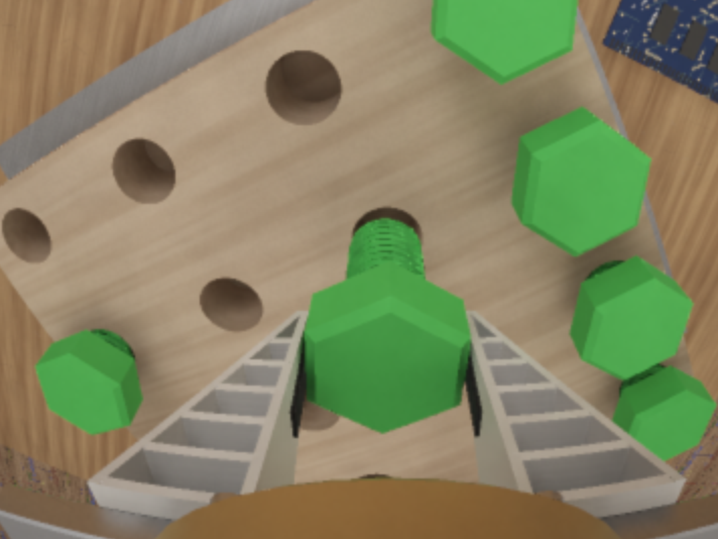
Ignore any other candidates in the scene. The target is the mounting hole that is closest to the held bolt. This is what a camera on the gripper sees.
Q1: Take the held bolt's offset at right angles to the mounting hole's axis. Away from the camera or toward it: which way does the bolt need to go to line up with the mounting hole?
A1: away
